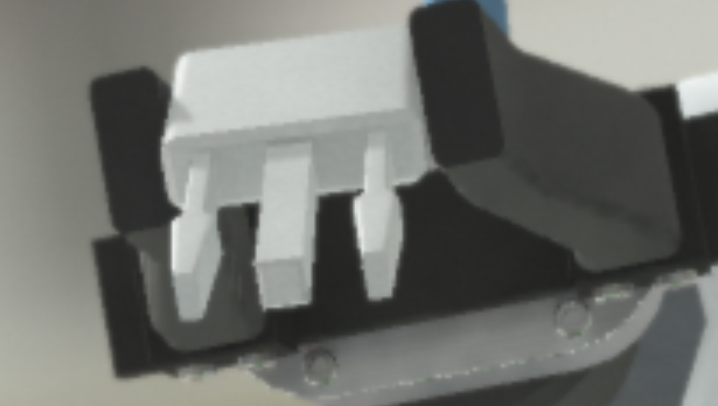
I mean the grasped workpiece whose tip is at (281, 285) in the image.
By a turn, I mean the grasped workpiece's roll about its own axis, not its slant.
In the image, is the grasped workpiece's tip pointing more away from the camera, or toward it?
toward
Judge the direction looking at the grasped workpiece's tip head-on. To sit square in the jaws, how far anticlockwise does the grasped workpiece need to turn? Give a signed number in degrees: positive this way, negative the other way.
5
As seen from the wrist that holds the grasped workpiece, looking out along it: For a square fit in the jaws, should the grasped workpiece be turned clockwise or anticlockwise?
clockwise
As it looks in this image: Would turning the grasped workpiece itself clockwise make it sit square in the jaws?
no
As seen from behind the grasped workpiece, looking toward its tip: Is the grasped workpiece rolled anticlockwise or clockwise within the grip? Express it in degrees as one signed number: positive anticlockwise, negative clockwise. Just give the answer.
5
